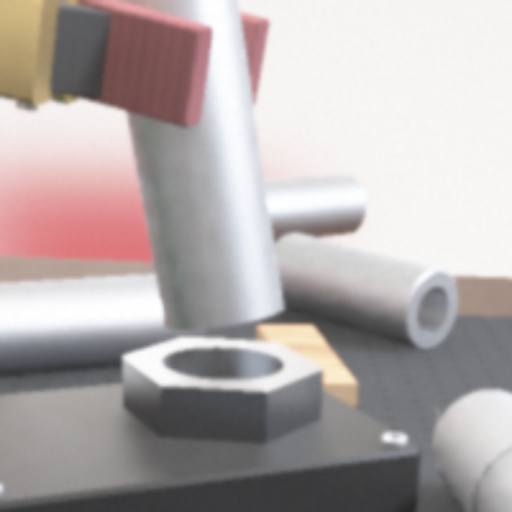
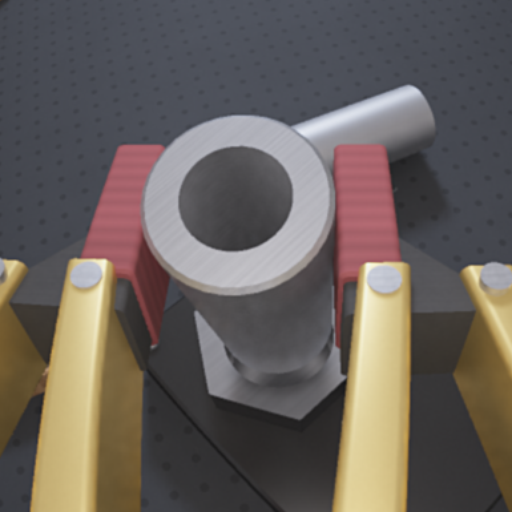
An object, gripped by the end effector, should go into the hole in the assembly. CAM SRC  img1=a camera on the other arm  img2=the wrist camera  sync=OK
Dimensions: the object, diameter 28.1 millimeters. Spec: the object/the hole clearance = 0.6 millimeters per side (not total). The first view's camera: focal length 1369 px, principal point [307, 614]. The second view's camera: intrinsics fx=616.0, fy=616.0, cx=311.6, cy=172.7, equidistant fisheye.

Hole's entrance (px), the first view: [223, 362]
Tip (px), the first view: [224, 316]
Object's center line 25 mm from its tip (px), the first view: [205, 205]
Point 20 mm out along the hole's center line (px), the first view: [225, 277]
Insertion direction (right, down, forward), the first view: [-0.05, 0.90, 0.44]
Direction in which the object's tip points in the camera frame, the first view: [0.14, 0.92, 0.37]
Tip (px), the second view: [275, 317]
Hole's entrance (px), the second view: [278, 335]
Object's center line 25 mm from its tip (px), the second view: [265, 289]
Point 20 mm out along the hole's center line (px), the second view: [273, 301]
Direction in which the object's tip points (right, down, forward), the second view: [0.03, 0.46, 0.89]
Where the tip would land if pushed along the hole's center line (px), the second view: [278, 335]
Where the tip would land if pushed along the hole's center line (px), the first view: [222, 362]
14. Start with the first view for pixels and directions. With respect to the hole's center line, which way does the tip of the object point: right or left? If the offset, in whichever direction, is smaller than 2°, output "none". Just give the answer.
Right
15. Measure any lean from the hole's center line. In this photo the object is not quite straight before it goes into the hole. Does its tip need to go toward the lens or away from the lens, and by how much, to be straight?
Away from the lens, 5°
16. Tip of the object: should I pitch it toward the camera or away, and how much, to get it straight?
Away, 5°
